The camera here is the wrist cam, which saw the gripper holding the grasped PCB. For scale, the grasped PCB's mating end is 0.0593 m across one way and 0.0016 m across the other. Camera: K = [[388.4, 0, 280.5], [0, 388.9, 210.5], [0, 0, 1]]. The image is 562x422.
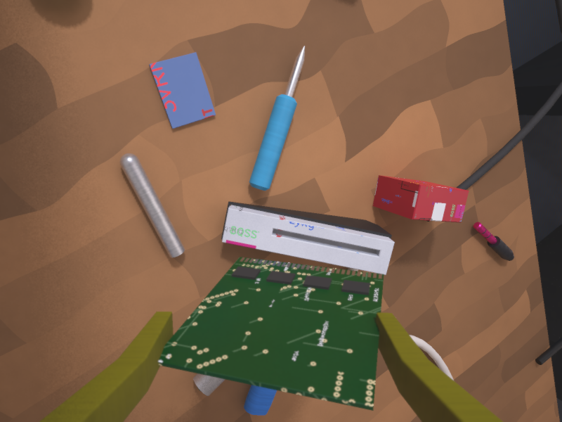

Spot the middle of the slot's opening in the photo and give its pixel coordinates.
(326, 242)

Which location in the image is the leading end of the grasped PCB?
(308, 266)

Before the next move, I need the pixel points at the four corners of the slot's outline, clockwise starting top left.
(273, 228), (380, 250), (378, 256), (271, 234)

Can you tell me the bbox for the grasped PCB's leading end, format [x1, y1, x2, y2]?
[241, 256, 381, 277]

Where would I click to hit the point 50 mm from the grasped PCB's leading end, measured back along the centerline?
(271, 346)

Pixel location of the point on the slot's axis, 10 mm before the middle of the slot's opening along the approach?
(328, 247)

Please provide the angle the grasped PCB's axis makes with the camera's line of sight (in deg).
30 degrees

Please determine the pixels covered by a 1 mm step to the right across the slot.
1.8

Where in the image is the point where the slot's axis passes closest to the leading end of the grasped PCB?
(345, 277)

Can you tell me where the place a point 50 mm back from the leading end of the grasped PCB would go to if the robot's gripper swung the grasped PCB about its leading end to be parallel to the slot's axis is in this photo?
(324, 320)

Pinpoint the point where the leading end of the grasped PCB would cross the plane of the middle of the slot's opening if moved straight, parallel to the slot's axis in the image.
(298, 234)

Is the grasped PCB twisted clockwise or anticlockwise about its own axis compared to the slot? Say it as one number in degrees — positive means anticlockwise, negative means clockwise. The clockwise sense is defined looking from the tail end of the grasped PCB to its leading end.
11

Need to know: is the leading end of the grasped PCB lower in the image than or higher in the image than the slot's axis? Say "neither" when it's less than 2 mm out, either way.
higher

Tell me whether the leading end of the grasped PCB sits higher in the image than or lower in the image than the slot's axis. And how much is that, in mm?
higher, 4.6 mm

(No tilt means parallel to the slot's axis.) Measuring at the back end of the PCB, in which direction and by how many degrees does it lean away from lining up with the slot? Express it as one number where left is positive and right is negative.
+17°

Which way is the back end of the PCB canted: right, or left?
It's canted left.

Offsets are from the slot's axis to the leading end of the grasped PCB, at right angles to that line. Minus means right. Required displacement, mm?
-15.3 mm

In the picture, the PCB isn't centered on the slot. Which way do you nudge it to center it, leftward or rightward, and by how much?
Rightward, 15.3 mm

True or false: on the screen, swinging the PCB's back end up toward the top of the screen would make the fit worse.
False

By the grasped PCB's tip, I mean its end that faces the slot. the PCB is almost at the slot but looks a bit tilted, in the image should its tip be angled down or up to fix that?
its tip should be angled down.
